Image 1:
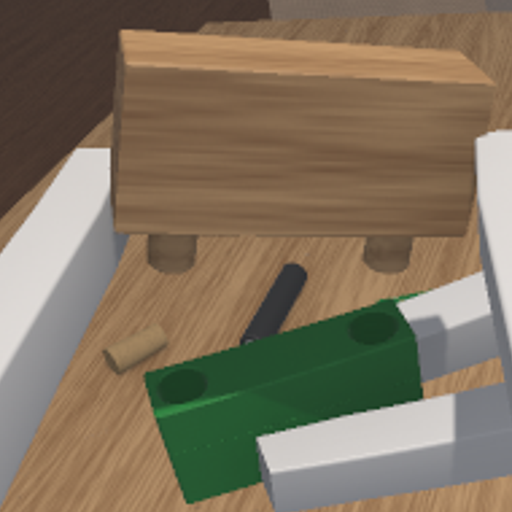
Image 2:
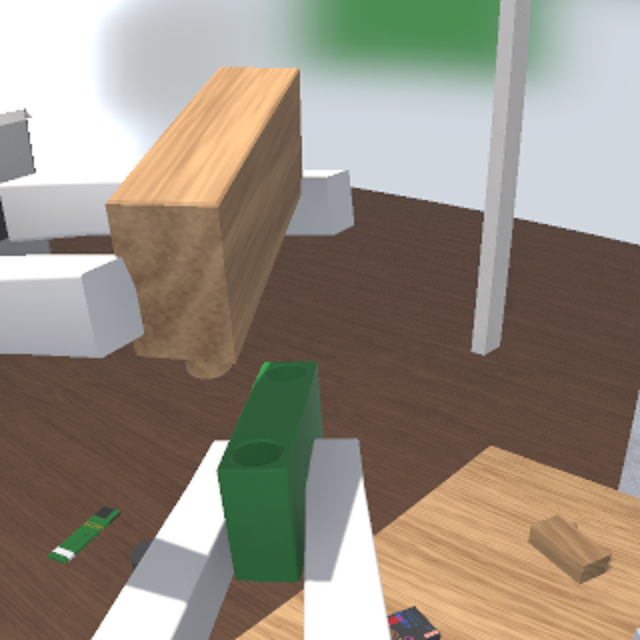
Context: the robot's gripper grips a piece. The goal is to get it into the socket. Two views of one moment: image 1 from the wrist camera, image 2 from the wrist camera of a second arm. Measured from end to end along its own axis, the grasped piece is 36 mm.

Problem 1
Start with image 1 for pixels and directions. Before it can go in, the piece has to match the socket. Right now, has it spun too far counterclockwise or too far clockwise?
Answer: clockwise

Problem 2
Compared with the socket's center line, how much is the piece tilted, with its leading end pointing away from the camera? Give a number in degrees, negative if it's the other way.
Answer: -7

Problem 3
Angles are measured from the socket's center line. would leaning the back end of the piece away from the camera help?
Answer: no

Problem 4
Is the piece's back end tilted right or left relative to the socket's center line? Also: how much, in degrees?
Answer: Right, 16°

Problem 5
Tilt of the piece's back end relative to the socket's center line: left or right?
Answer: Right

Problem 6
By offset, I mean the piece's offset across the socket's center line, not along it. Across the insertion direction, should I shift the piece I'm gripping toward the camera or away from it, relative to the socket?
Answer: I should shift it away from the camera.

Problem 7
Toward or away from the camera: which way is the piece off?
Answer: Toward the camera

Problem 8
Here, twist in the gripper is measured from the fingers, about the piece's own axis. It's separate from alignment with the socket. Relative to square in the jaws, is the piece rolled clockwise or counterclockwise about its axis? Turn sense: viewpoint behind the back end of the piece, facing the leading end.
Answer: Counterclockwise

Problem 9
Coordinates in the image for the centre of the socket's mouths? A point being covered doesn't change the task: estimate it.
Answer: (278, 355)

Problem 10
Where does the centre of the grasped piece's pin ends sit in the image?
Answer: (280, 264)

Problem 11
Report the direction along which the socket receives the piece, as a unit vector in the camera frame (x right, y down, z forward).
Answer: [0.09, 0.89, 0.44]

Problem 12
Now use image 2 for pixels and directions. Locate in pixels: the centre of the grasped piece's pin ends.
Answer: (235, 303)

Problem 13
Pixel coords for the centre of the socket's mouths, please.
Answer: (272, 407)

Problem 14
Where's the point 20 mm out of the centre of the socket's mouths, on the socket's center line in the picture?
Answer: (262, 310)

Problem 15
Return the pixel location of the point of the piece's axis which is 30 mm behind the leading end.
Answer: (220, 152)

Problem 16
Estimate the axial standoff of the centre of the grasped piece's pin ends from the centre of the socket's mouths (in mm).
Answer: 22.6 mm

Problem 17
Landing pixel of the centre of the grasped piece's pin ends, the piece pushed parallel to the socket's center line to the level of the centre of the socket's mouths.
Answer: (248, 415)

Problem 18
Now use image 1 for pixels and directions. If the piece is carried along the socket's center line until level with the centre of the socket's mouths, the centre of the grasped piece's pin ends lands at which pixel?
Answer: (301, 365)
